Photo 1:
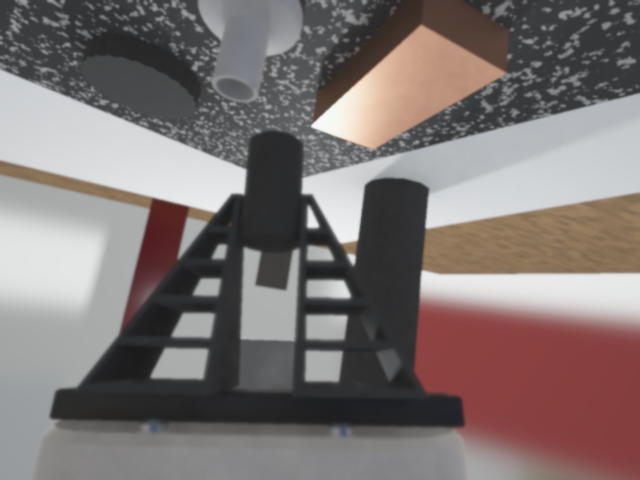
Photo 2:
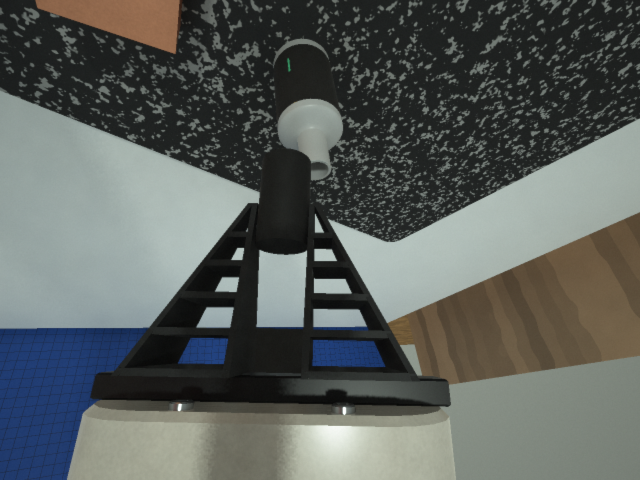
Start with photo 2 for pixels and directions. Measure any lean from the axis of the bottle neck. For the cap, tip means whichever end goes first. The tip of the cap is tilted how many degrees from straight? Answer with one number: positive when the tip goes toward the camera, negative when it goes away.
+8.5°
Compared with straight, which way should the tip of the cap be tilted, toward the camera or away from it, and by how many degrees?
Away from the camera, 8.5°
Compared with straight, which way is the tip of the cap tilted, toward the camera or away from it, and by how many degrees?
Toward the camera, 8.5°
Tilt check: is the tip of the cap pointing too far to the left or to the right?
right
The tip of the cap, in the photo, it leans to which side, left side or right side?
right
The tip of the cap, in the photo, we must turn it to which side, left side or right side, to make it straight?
left
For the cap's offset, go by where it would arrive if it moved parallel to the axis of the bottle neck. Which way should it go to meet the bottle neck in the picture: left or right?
Right
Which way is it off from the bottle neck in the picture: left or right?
Left
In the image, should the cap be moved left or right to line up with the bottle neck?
Right
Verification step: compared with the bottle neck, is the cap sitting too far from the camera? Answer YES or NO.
NO
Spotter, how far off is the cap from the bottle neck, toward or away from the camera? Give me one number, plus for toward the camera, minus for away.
+14 mm
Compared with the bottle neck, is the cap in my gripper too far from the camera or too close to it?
It's too close to the camera.
